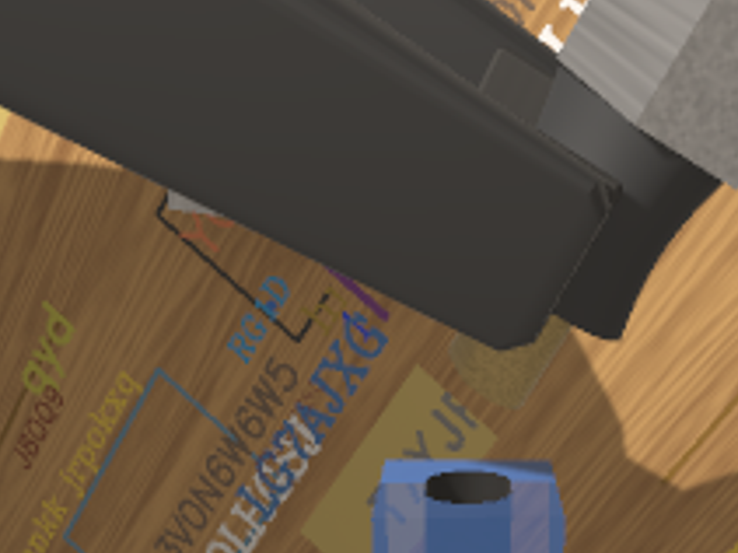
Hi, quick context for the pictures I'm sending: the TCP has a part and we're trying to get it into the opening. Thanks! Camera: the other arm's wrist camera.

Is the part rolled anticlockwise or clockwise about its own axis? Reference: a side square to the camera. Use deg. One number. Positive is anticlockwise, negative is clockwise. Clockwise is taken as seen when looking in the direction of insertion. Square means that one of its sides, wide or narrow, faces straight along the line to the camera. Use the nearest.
26
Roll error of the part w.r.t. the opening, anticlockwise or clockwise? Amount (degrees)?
anticlockwise, 18 deg
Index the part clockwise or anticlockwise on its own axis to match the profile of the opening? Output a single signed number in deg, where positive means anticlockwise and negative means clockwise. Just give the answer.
-18
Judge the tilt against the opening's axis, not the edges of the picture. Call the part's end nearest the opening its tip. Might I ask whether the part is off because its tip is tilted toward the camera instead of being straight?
No
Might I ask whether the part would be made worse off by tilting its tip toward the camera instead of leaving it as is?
No
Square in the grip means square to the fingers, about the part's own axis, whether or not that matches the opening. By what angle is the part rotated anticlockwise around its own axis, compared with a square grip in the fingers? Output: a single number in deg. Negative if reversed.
28
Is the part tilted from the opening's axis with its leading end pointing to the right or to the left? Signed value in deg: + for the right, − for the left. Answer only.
-31
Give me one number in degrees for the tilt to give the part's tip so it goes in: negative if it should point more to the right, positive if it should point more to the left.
-31°
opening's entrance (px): x=467, y=486
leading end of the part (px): x=483, y=379
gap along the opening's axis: 9.2 mm
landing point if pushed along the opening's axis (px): x=483, y=488
